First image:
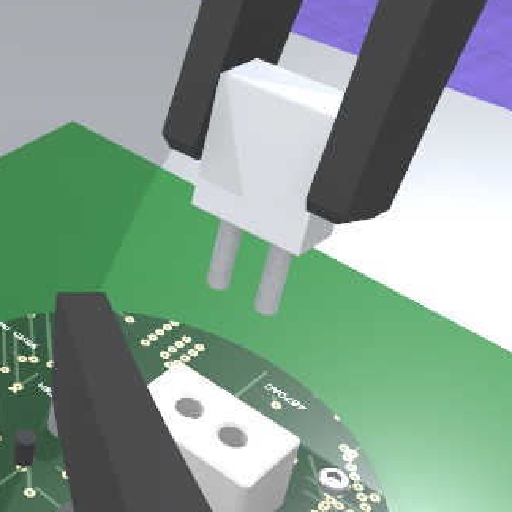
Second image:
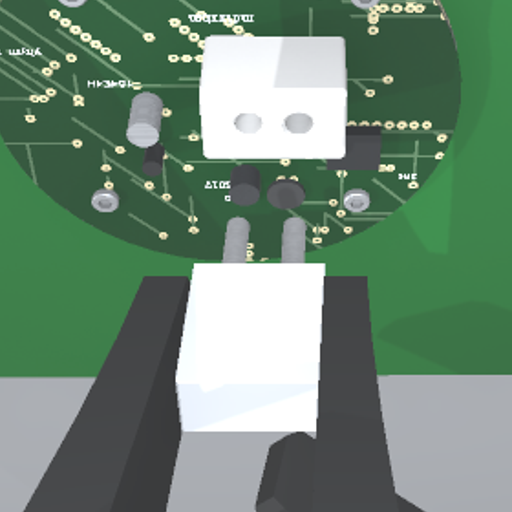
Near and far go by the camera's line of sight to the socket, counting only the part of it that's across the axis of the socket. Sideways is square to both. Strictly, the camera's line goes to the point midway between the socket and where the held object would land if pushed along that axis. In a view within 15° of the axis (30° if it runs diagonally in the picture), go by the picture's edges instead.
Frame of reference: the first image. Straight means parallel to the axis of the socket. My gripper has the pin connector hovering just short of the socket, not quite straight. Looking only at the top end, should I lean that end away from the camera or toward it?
Toward the camera.

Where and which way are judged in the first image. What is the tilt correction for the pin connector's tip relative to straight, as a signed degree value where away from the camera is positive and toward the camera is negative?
+6°

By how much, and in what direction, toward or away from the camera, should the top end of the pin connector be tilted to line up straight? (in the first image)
6° toward the camera

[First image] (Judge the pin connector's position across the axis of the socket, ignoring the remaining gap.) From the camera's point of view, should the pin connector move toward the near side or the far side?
Toward the near side.
